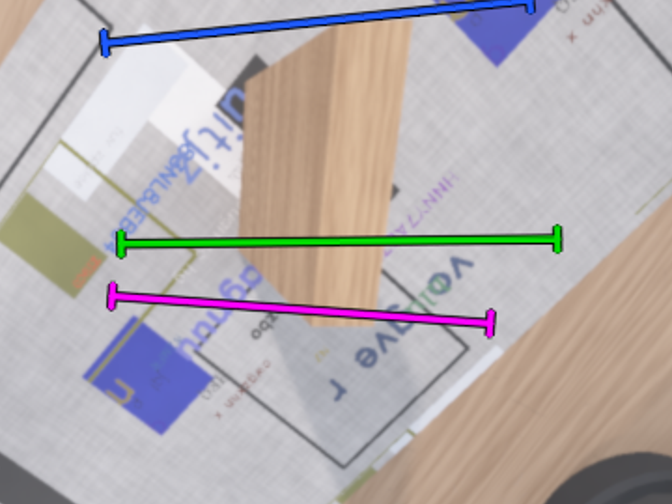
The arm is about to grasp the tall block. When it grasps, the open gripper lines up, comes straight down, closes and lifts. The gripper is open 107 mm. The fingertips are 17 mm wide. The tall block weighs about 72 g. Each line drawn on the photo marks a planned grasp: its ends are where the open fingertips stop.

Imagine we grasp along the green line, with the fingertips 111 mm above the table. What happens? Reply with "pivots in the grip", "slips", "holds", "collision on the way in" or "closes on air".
holds
